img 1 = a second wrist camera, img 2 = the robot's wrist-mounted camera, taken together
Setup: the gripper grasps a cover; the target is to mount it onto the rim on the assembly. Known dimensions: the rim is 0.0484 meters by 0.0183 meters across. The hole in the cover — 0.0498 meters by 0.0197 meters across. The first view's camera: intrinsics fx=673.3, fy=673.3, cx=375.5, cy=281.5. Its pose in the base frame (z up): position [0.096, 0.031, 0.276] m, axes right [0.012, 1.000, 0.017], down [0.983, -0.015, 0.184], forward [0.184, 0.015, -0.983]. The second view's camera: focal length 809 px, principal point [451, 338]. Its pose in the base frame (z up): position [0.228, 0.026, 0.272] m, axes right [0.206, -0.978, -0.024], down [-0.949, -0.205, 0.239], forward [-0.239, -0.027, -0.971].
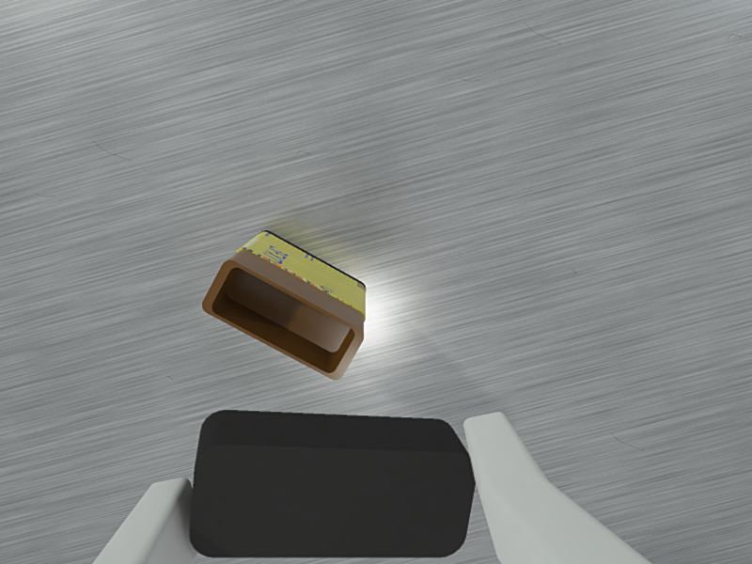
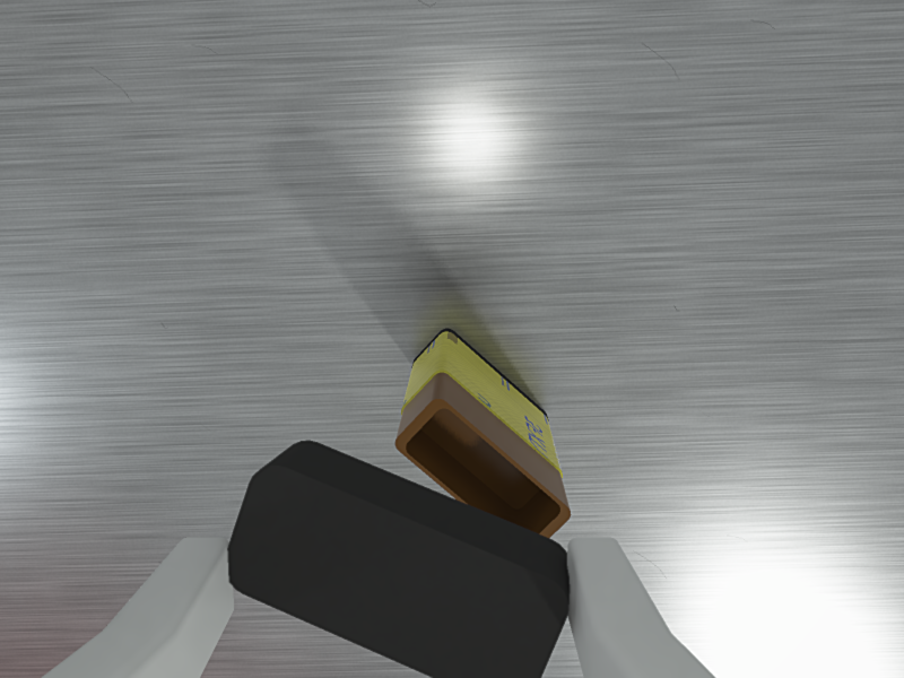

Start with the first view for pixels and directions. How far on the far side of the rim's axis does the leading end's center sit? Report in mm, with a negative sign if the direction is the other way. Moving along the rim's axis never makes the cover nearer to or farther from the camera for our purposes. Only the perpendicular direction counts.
+9
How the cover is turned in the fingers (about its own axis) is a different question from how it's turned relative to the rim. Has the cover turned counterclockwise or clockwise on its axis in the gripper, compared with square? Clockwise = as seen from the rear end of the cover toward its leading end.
clockwise
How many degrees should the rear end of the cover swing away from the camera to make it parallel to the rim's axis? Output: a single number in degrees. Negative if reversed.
-1
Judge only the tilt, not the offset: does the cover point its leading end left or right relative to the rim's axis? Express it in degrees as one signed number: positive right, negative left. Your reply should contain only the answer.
-10
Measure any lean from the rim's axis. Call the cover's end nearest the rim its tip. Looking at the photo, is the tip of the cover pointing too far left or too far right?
It's pointing too far left.
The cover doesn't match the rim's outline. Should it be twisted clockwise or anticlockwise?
clockwise
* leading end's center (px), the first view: [328, 464]
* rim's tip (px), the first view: [283, 321]
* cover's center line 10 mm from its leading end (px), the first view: [334, 490]
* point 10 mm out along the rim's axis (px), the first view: [279, 329]
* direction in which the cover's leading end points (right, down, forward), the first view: [-0.18, -0.24, 0.95]
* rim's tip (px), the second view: [483, 479]
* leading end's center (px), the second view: [411, 547]
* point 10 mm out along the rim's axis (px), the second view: [484, 495]
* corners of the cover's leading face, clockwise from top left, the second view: [292, 431], [580, 550], [530, 665], [253, 545]
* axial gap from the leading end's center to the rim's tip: 69 mm
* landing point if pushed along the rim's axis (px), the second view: [430, 416]
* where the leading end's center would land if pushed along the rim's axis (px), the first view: [340, 364]
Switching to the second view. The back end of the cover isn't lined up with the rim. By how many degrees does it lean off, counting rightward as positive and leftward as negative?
-8°
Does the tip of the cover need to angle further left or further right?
Further left
